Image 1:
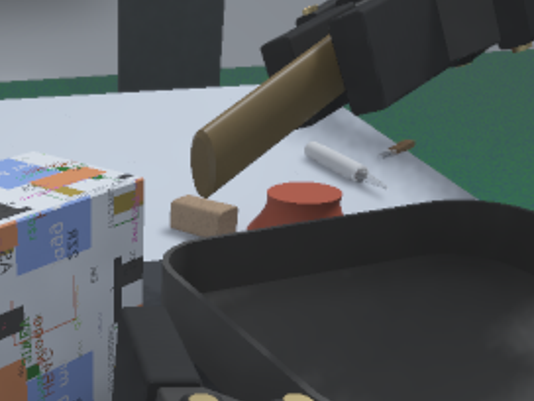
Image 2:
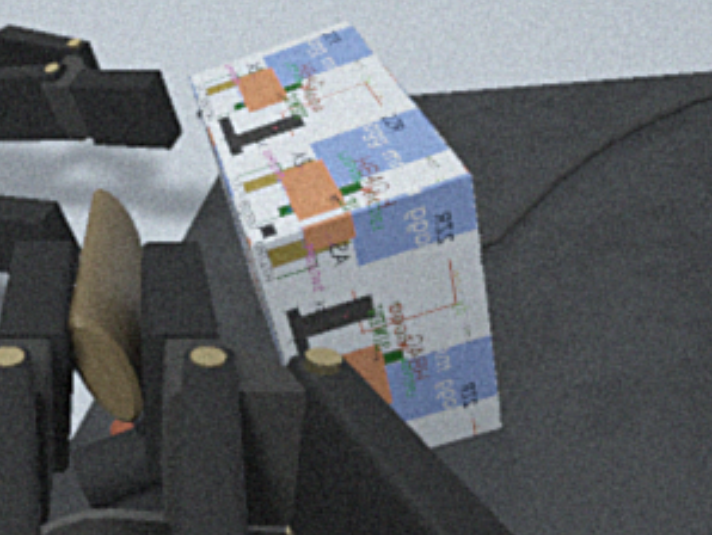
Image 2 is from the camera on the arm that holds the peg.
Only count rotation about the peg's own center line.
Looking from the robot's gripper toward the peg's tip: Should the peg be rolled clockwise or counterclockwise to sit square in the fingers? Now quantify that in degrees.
Clockwise, 28°
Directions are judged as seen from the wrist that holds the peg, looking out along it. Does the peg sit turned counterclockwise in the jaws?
Yes
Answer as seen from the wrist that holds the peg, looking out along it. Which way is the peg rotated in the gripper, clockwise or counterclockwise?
Counterclockwise
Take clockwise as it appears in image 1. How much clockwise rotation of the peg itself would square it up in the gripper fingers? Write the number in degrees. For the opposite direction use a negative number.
-28
